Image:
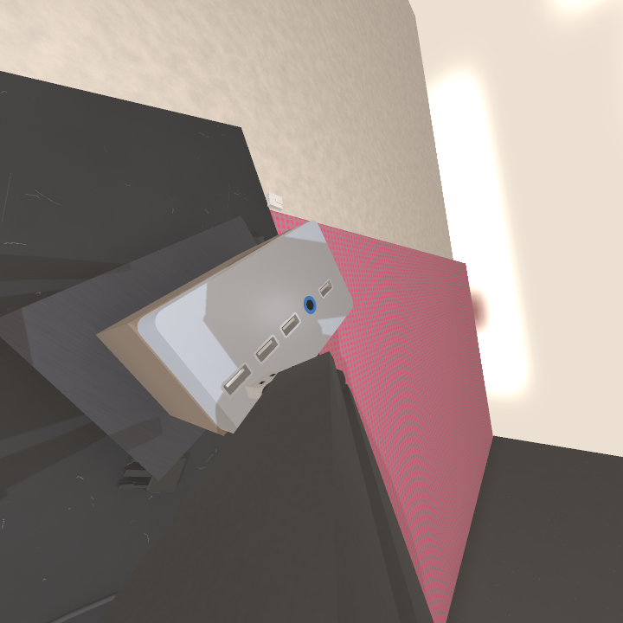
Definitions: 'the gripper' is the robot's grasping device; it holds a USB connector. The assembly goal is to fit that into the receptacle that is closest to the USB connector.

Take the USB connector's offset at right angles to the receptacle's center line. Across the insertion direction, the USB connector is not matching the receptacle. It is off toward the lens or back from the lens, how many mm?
Back from the lens, 1 mm.

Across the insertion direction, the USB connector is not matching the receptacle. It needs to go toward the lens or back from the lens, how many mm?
Toward the lens, 1 mm.

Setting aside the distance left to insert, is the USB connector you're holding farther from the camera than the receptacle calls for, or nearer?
Farther

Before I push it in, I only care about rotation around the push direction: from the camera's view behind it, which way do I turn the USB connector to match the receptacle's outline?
Counterclockwise

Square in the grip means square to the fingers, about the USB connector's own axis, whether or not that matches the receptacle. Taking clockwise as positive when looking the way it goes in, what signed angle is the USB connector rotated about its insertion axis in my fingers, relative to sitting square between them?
16°

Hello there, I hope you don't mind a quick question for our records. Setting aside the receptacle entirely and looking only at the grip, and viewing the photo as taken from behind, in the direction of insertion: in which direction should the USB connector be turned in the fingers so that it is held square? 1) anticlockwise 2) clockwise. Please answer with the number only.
1

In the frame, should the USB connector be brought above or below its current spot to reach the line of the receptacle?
Above

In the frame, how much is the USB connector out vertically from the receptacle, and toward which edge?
1 mm, toward the bottom edge
